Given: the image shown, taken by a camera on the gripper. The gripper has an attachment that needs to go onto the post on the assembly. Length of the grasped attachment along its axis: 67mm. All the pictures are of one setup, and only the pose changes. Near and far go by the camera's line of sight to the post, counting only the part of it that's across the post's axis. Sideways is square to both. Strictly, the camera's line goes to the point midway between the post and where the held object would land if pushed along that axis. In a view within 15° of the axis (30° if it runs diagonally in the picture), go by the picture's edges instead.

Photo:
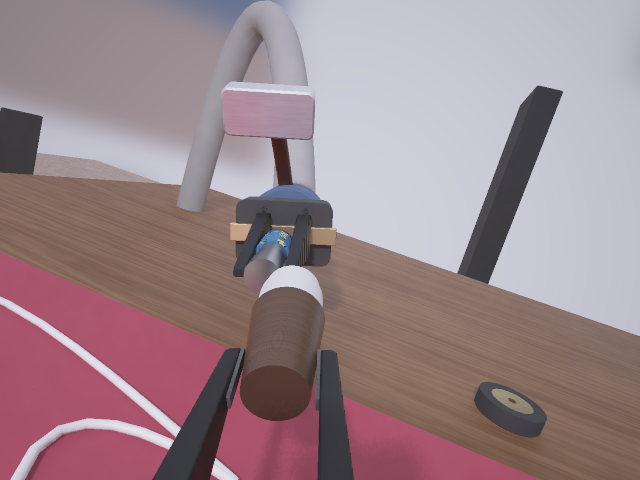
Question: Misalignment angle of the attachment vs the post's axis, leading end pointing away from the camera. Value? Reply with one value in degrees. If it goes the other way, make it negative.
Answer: -11

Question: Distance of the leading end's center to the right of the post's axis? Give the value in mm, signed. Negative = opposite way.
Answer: 16.0

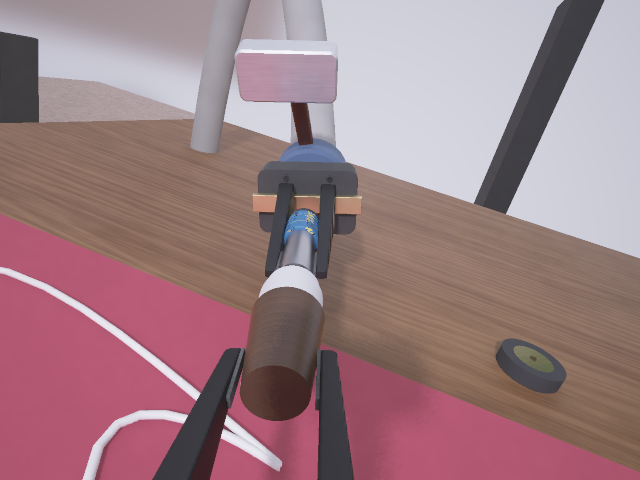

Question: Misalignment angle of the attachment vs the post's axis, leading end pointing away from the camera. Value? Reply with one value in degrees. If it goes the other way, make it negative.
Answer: 0

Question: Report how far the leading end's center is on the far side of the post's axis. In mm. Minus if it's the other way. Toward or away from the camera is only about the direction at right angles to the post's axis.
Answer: 0.0

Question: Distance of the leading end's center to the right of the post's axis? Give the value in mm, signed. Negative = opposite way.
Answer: 0.0

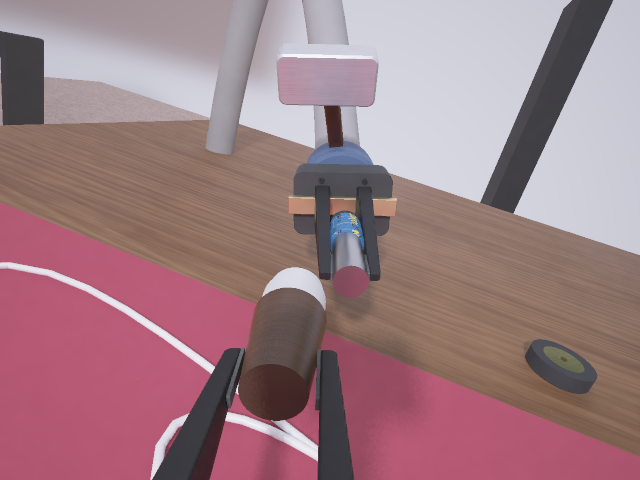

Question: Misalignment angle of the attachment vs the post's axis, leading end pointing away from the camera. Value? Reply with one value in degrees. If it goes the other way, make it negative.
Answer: 1

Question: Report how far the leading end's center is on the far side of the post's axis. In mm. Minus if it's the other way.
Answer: -0.9

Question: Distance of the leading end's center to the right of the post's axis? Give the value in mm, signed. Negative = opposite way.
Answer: -26.2

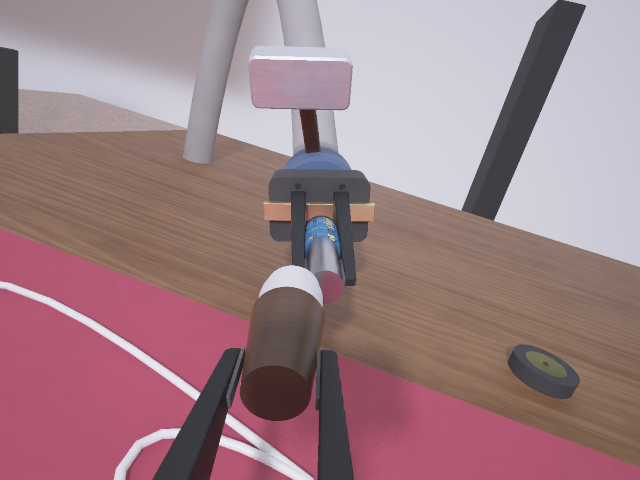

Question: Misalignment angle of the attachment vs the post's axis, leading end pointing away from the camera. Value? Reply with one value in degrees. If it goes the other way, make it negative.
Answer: -2

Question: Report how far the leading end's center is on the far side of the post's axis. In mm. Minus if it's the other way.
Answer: -0.3

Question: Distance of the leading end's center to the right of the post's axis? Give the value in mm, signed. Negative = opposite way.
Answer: -15.1

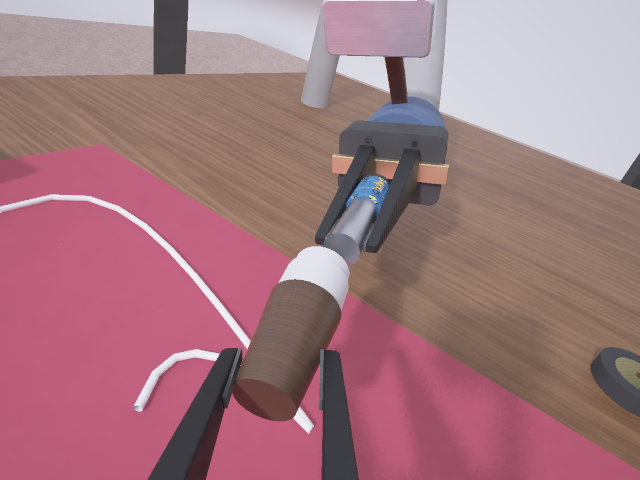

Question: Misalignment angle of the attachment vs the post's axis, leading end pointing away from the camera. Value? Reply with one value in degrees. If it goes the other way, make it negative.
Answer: -7

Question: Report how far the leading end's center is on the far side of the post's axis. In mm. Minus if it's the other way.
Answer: 5.3

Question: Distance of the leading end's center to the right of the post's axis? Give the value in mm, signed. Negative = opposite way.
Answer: -3.2

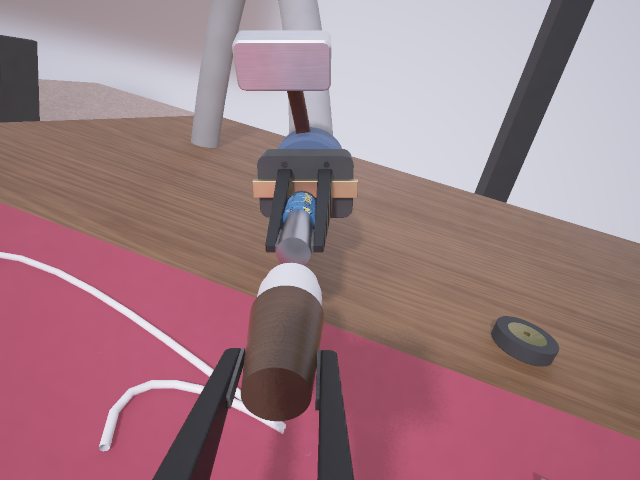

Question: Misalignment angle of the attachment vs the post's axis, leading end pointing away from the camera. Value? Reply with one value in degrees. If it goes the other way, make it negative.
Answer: -1

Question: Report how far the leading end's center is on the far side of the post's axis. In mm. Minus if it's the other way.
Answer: 4.7

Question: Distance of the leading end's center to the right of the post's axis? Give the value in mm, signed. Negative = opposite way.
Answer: 2.0

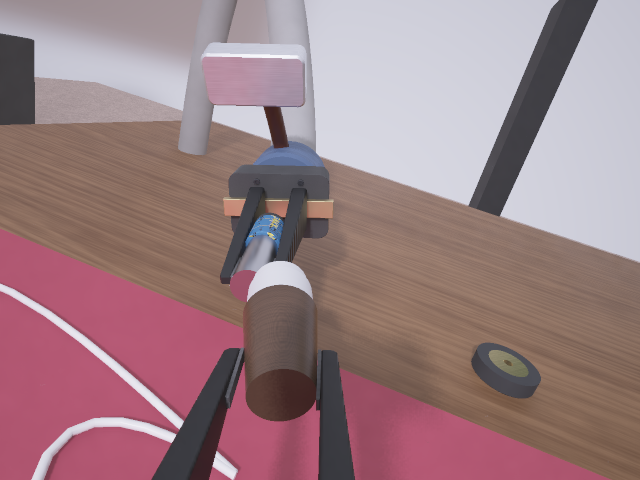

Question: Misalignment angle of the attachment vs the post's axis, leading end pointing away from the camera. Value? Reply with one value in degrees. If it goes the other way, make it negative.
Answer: -1

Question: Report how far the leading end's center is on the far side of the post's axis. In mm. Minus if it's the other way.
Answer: -10.0

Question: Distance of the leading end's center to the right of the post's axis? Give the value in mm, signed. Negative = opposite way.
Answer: 14.1

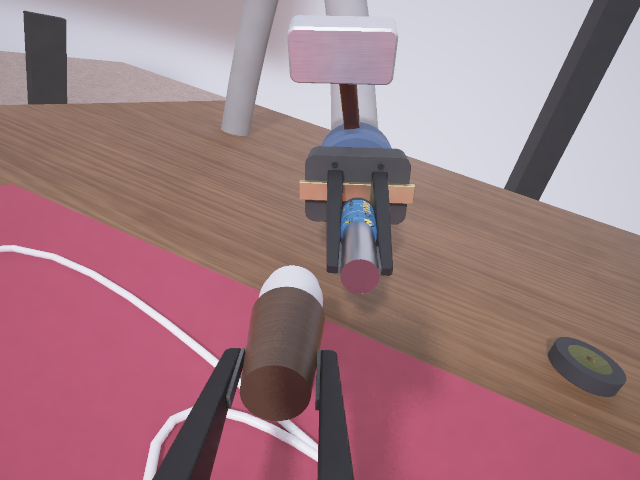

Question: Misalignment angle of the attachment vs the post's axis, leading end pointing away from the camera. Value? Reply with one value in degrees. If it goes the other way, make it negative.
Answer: 3

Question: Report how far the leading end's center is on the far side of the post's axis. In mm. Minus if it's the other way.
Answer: 10.3

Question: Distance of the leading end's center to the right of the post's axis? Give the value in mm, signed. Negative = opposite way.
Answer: -30.2
